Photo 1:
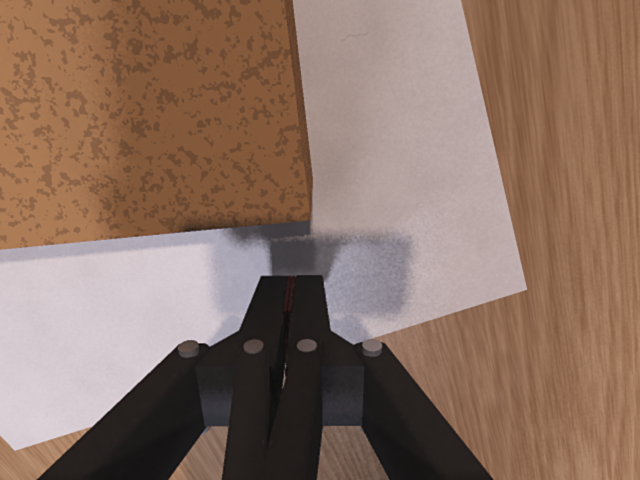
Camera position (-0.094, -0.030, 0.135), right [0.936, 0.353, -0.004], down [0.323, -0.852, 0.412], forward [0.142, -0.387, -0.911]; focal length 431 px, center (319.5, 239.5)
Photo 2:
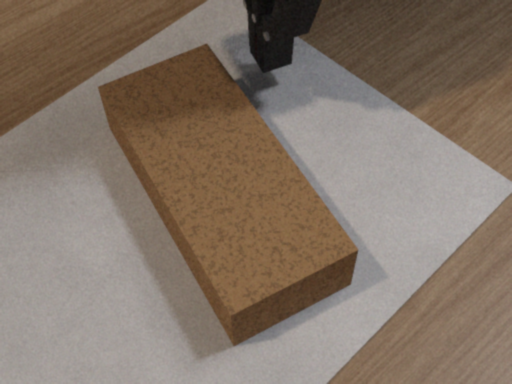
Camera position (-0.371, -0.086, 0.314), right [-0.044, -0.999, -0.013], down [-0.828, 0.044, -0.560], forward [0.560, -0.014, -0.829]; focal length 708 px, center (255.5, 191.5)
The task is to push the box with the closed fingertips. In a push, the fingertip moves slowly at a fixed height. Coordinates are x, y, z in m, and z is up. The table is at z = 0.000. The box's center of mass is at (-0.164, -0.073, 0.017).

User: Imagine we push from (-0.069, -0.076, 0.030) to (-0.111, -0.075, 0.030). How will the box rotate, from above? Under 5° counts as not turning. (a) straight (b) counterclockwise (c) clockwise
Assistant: b
